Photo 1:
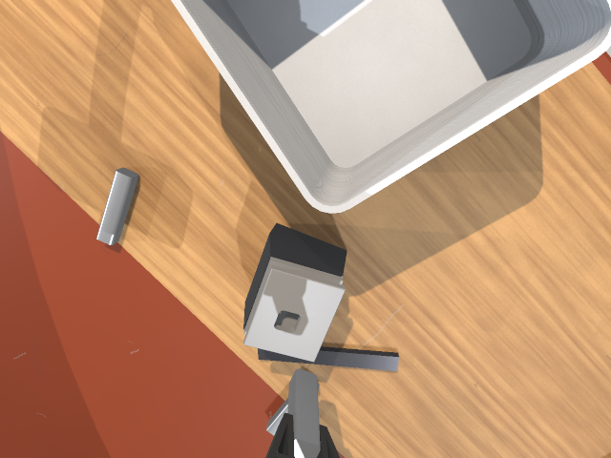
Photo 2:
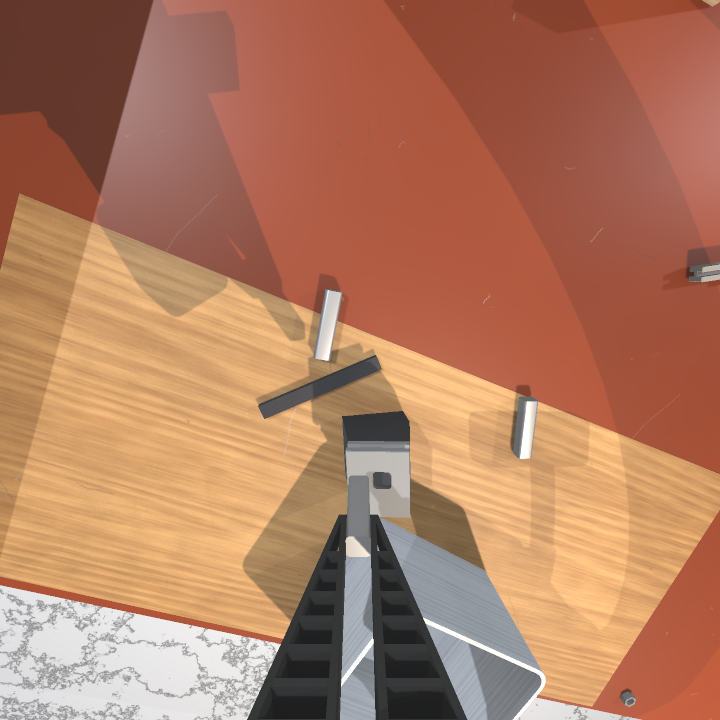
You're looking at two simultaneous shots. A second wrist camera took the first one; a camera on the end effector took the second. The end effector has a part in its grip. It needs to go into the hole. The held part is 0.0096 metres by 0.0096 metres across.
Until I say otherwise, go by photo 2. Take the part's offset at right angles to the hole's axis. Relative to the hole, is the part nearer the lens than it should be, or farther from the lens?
Nearer

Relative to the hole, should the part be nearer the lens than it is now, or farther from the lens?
Farther

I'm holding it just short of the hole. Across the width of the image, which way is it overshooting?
To the left.

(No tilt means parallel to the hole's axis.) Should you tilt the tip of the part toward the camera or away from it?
away

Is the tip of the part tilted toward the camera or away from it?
toward

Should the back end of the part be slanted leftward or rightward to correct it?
It should be slanted leftward.

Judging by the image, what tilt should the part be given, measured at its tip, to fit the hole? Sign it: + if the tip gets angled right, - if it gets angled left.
6.5°

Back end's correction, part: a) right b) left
b
